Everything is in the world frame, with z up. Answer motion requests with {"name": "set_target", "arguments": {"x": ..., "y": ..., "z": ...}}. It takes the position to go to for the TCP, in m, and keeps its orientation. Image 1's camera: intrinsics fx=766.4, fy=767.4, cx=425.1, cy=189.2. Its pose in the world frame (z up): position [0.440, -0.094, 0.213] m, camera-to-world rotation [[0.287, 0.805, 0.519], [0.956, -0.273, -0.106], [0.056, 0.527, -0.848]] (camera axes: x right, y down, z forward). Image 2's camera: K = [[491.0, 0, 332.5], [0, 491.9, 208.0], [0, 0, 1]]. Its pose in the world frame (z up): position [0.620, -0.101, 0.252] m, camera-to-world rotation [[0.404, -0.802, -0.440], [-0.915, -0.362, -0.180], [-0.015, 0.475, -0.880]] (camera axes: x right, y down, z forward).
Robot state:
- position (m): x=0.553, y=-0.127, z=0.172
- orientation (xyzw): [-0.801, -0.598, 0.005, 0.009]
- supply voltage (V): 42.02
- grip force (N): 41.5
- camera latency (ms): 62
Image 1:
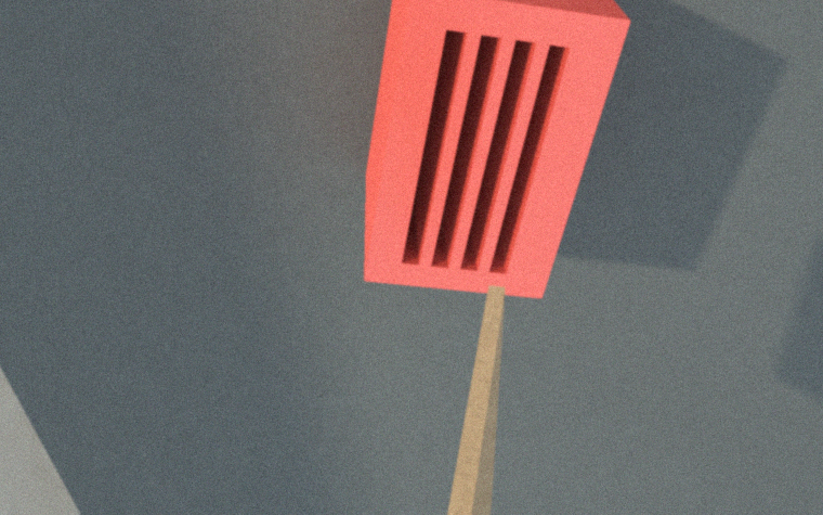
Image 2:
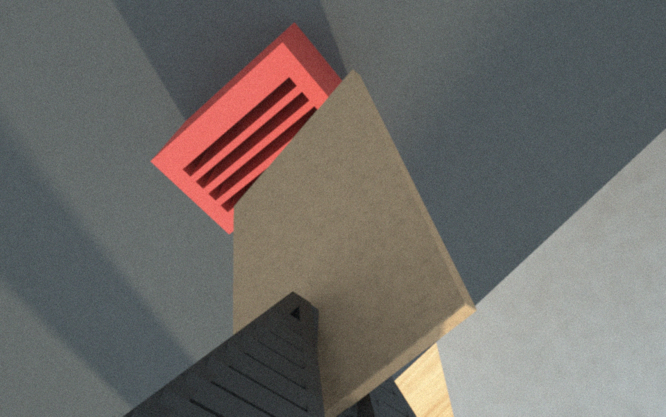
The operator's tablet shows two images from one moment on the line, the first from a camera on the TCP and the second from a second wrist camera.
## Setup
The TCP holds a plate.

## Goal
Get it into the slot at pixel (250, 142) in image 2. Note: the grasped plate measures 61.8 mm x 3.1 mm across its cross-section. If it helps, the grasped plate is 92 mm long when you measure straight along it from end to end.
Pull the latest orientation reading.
[-0.801, -0.598, 0.005, 0.009]

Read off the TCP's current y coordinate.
-0.127

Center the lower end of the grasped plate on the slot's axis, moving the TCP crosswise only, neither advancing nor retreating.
{"name": "set_target", "arguments": {"x": 0.528, "y": -0.113, "z": 0.172}}

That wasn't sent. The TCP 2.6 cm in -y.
{"name": "set_target", "arguments": {"x": 0.553, "y": -0.153, "z": 0.172}}
